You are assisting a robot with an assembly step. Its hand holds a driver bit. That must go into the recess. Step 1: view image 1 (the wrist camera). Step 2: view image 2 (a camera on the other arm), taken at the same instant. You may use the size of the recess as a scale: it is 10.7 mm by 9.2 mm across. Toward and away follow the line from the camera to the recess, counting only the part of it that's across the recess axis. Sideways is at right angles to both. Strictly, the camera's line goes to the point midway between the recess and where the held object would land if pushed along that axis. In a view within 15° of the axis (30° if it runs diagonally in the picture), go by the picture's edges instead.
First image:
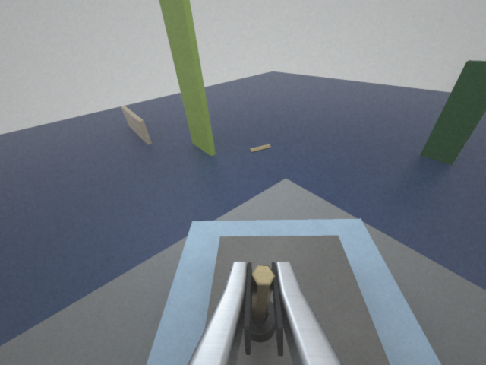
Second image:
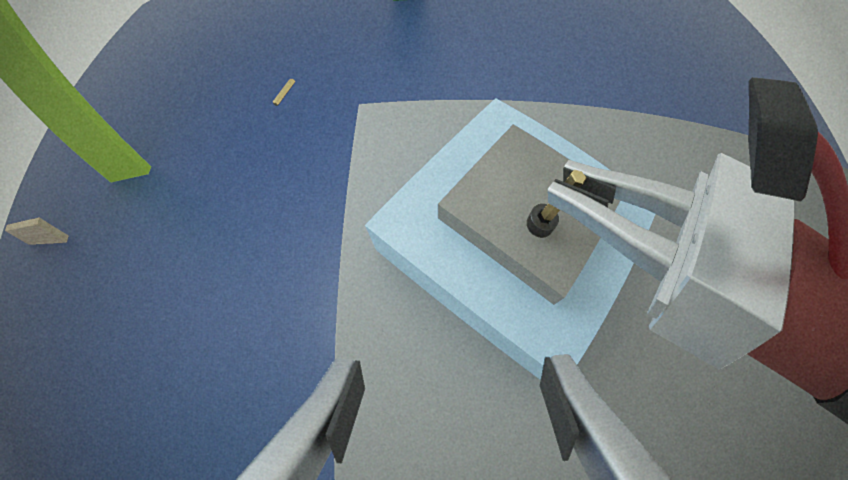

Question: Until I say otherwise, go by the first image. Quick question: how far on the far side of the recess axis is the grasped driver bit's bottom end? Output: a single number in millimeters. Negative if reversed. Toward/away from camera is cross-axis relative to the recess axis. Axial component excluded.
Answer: -0.7
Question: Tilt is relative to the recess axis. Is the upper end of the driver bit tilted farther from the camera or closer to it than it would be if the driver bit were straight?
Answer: closer
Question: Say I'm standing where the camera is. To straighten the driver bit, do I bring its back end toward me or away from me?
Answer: Away
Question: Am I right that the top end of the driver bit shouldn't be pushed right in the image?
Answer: Yes
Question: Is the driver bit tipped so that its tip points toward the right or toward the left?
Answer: Its tip points toward the left.
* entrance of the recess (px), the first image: x=259, y=313
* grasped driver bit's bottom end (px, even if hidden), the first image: x=258, y=312
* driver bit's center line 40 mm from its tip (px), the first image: x=262, y=282
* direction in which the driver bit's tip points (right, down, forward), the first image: [0.01, 0.75, 0.66]
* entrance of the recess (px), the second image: x=545, y=216
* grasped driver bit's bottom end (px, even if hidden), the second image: x=547, y=214
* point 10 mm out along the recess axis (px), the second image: x=549, y=209
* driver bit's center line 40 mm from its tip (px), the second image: x=573, y=183
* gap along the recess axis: 3.4 mm
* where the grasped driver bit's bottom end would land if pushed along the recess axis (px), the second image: x=546, y=217
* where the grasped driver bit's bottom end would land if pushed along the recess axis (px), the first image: x=259, y=315
